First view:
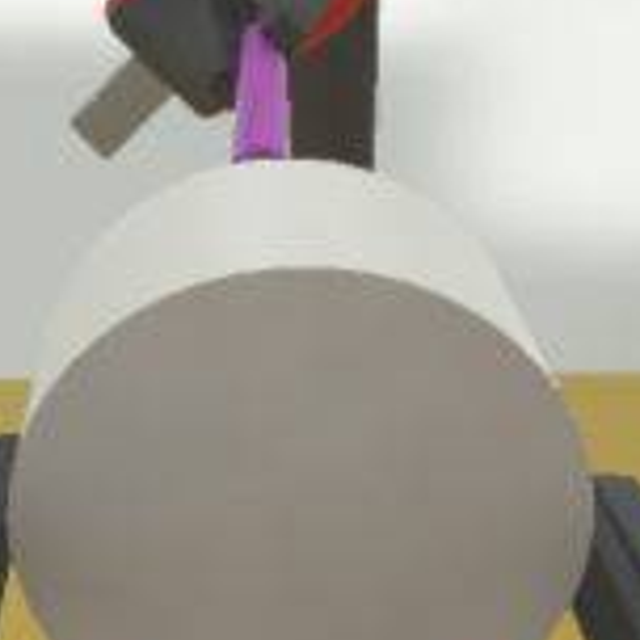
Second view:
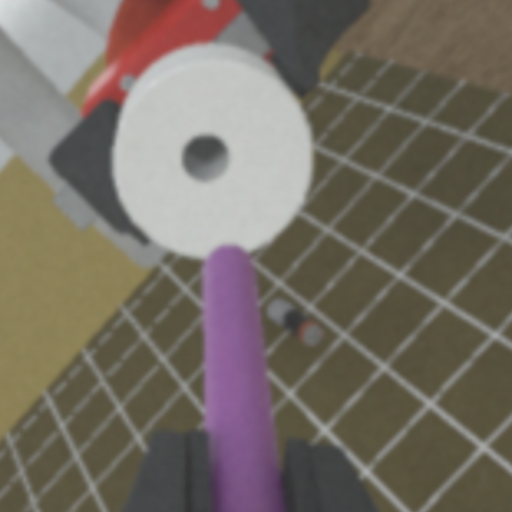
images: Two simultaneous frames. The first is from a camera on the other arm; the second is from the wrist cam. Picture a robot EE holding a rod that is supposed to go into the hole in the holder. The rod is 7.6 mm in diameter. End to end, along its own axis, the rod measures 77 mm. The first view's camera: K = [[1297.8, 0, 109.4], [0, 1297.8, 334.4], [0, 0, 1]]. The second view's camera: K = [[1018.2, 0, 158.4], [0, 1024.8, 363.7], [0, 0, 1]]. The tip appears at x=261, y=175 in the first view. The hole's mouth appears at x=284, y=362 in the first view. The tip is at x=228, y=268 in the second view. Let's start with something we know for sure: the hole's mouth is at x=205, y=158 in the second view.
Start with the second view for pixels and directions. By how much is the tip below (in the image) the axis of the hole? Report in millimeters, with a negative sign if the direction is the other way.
+2
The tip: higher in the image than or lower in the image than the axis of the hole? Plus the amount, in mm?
lower, 2 mm
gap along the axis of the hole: 59 mm
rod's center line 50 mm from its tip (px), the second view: x=240, y=439
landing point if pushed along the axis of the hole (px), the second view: x=213, y=170
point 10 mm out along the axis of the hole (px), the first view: x=278, y=314
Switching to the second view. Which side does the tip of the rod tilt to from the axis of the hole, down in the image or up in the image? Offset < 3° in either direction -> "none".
none
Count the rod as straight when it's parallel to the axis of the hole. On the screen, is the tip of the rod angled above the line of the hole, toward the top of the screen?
Yes
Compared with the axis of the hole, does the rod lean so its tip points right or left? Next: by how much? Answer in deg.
right, 2°
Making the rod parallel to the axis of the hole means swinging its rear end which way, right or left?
right
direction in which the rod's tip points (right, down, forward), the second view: [0.04, -0.45, 0.89]
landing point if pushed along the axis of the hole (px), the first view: x=288, y=392
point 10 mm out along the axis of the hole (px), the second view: x=207, y=170
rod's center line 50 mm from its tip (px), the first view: x=262, y=79
